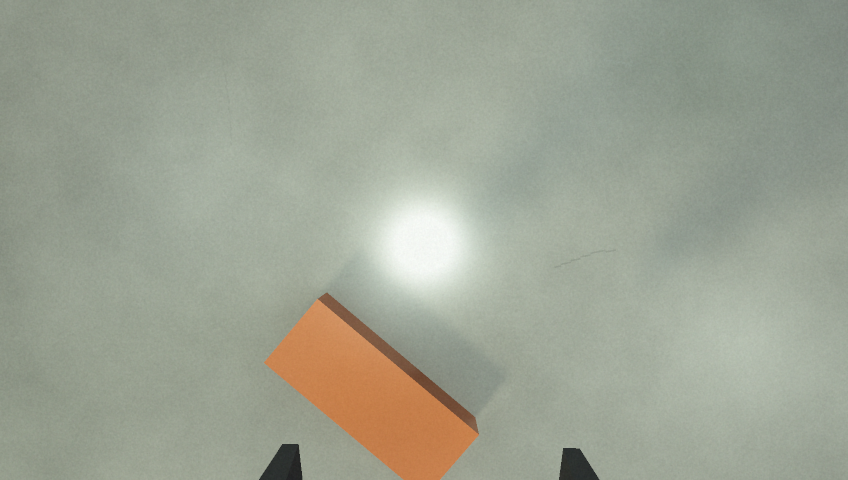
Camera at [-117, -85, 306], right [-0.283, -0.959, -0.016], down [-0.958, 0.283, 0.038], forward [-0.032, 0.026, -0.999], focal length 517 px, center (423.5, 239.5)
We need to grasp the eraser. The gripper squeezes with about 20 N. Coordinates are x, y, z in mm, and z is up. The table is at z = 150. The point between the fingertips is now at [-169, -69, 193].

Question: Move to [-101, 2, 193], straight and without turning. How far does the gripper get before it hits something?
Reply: All the way

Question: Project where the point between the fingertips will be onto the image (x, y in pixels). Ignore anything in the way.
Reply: [38, 263]

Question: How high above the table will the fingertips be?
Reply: 43 mm
